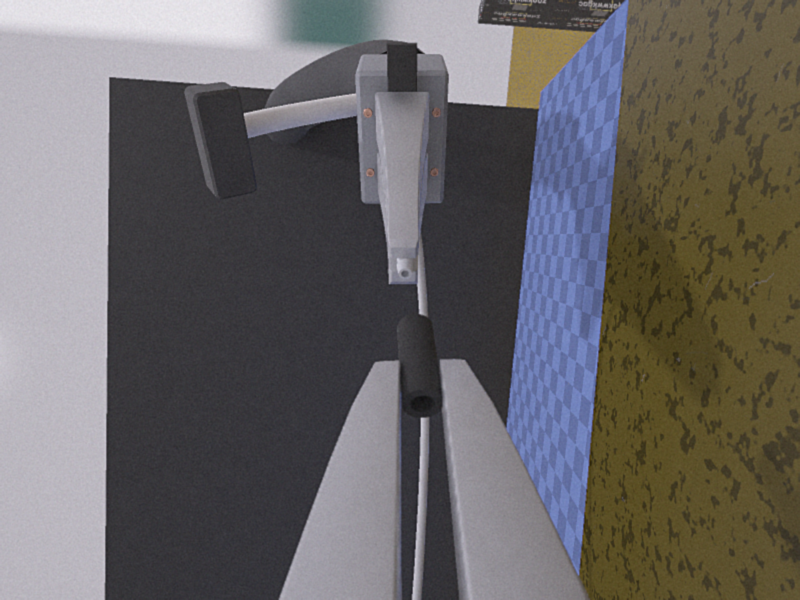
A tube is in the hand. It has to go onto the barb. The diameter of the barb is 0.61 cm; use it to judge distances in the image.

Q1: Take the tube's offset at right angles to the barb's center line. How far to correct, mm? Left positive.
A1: 2.8 mm
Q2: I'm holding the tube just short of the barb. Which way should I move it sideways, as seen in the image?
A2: Left.
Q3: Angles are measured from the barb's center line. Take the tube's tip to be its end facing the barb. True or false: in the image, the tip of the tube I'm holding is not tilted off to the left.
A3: False
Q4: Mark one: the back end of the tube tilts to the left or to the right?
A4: right
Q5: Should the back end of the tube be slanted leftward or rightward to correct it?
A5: It should be slanted leftward.
